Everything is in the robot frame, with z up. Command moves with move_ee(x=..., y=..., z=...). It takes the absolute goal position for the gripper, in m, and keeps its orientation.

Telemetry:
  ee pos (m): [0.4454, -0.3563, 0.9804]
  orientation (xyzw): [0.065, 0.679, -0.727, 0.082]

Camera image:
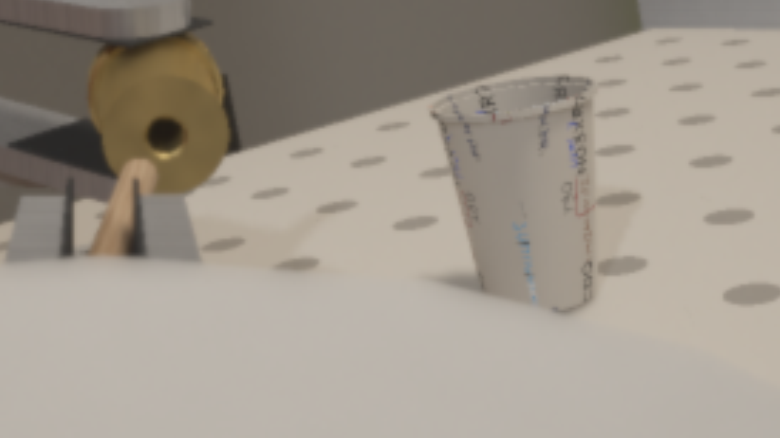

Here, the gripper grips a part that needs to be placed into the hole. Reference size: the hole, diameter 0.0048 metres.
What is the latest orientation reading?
[0.065, 0.679, -0.727, 0.082]
